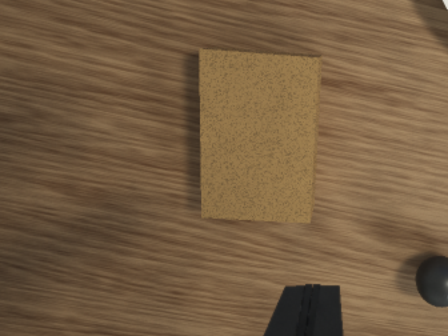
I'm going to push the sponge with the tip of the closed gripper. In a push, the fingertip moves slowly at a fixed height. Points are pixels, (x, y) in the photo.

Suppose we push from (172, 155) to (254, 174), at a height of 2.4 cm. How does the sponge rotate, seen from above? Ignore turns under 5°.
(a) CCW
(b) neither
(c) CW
a
